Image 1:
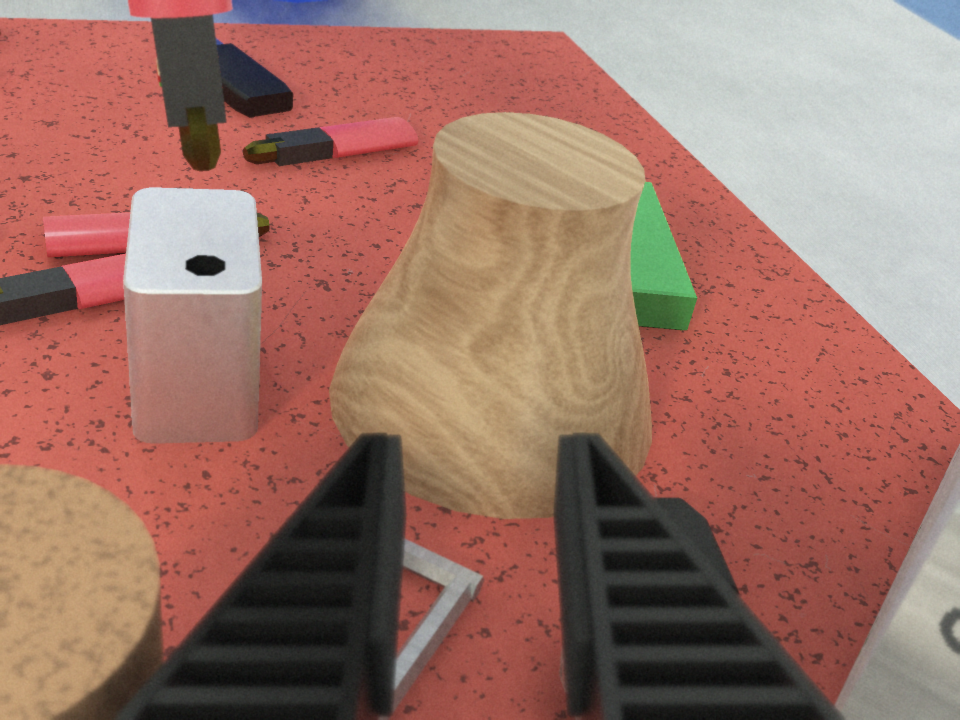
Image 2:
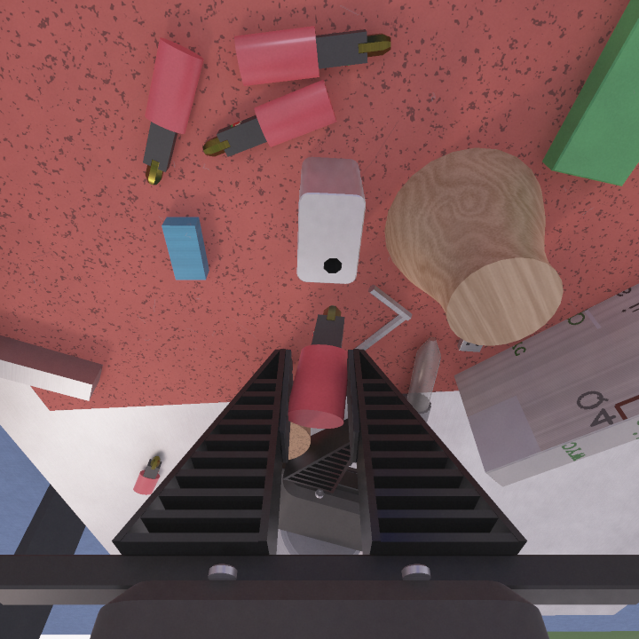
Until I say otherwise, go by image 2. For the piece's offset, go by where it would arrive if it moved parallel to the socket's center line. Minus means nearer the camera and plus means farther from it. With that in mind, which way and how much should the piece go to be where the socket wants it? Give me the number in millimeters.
-4 mm

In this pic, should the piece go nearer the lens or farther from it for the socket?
Nearer

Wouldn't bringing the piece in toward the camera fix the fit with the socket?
Yes

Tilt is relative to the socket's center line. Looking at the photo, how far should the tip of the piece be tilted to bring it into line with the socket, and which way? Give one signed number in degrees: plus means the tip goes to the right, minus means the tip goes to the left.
-6°

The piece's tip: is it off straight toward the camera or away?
Away, by 7°.

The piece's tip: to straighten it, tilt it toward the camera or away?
Toward, by 7°.
